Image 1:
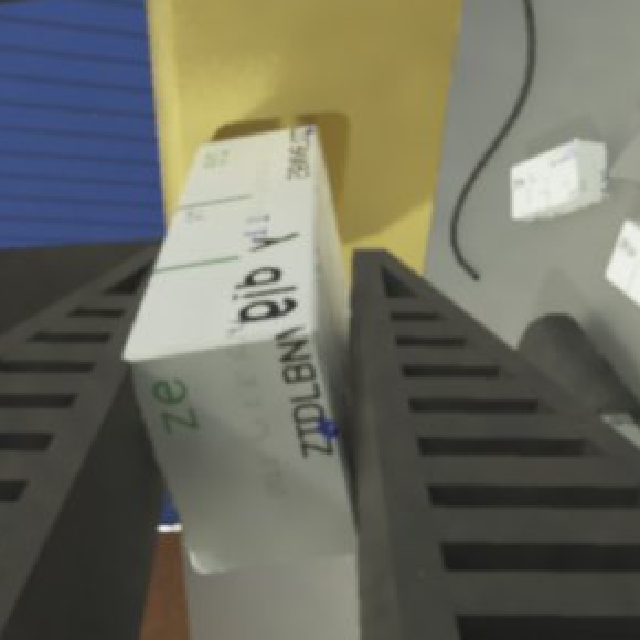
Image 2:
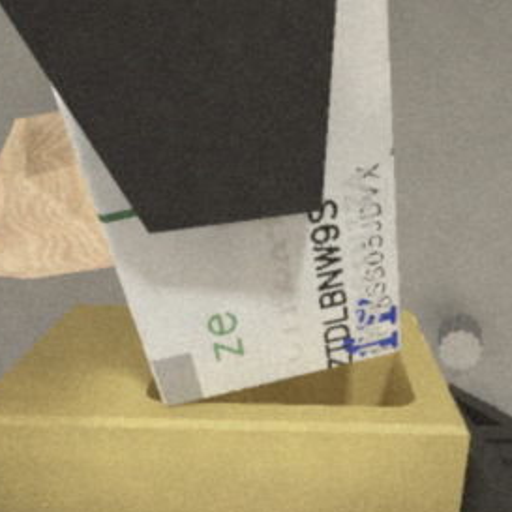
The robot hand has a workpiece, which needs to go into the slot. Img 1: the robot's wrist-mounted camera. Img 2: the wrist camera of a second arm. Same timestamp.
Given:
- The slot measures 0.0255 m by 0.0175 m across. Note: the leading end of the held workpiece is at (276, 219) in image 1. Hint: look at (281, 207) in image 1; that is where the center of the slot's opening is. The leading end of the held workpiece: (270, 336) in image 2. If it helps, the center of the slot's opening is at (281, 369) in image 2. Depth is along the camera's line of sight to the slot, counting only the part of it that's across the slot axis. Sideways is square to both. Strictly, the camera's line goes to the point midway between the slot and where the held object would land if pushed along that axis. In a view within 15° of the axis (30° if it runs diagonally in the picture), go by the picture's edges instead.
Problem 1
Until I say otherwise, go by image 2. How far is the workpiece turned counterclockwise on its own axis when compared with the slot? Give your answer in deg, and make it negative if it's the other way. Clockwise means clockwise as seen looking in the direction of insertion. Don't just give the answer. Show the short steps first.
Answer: Across its tip, its midline runs from (159, 362) to (380, 310)
Matched to the slot, that would run from (160, 349) to (385, 323)
So it's rolled about 11° counterclockwise
Final answer: 11
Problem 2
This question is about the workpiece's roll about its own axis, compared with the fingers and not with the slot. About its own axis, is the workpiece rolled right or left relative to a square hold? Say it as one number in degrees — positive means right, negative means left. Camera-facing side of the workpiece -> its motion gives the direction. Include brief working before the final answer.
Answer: Across its tip, its midline runs from (159, 362) to (380, 310)
Square in the fingers, that would run from (160, 349) to (385, 323)
So it's rolled about 11° right
Final answer: 11
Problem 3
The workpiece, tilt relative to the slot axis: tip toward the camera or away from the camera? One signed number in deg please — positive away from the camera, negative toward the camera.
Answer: 18
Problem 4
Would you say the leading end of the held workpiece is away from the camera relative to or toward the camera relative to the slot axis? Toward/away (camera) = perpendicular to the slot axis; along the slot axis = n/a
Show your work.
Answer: Image 2: tip at (270, 336), slot at (281, 369)
Image 1: tip at (276, 219), slot at (281, 207)
Let g be the gap along the axis, d the offset away from image 2's camera, and s the offset to the right in image 2
s ≈ -1.1 mm
In image 2 it looks 3.2 mm out along the axis: 0.93 g + 0.37 d = 3.2
In image 1 it looks -1.3 mm across the axis (right is positive): 0.93 d - 0.38 s = -1.3
Solving: g = 4.2 mm, d = -1.8 mm
Final answer: toward
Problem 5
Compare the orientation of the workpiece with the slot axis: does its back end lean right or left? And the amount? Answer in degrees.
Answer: left, 9°
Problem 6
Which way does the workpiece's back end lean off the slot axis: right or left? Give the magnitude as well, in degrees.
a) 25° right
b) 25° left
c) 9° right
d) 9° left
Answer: d
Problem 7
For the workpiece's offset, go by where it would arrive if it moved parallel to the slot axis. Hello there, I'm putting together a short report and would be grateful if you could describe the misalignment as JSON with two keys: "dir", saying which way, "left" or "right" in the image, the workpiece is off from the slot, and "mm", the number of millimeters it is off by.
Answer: {"dir": "left", "mm": 1.1}
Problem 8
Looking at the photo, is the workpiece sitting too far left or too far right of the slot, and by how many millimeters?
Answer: Too far left, 1.1 mm
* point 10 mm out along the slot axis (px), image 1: (304, 251)
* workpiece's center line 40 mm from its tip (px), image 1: (254, 425)
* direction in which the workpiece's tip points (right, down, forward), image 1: [0.00, -0.48, 0.88]
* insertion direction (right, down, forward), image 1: [-0.30, -0.58, 0.75]
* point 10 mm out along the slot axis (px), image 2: (283, 272)
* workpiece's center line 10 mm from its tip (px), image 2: (253, 246)
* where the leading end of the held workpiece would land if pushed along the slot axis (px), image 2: (270, 375)
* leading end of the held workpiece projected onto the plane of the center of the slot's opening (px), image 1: (267, 202)
